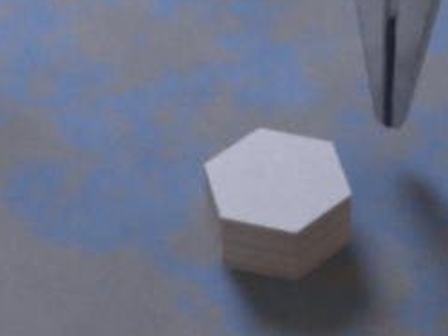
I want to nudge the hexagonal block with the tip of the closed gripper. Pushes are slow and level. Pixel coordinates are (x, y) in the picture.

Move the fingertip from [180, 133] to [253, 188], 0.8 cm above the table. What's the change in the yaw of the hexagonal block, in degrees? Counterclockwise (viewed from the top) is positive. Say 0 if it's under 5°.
0
